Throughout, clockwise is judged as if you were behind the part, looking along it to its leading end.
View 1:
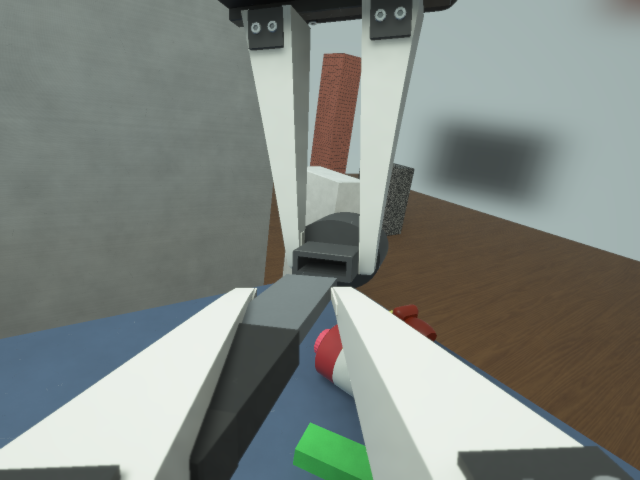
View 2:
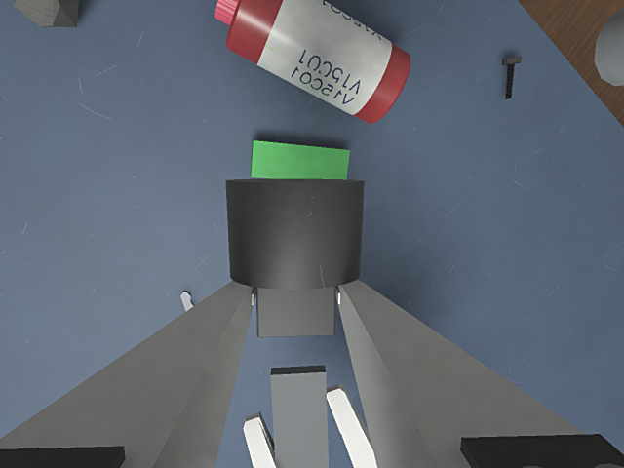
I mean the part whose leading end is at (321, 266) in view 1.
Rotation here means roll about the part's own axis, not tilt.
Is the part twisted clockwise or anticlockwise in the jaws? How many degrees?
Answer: anticlockwise, 2.3 degrees

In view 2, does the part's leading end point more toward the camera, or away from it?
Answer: away

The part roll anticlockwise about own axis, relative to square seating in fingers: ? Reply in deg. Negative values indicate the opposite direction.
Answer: +2.3
